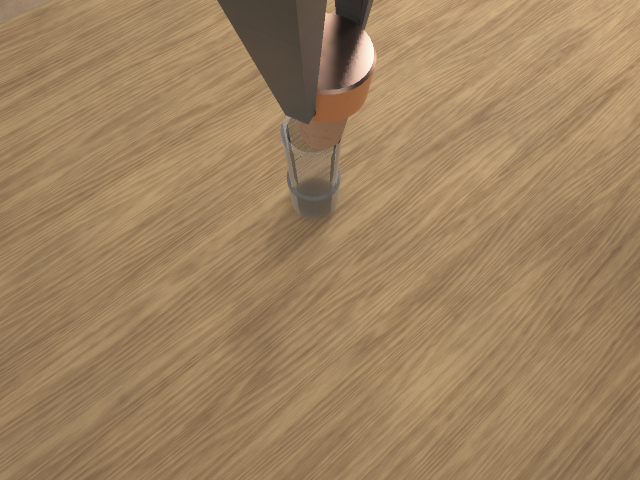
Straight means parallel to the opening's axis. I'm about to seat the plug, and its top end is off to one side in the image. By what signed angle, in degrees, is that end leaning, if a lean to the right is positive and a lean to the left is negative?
1.9°
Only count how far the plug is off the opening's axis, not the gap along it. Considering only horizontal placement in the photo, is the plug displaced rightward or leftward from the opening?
It's displaced rightward.
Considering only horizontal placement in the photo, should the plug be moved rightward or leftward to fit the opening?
It should be moved leftward.
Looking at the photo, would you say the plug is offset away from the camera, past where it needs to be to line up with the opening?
No
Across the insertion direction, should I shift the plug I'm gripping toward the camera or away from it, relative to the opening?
I should shift it away from the camera.
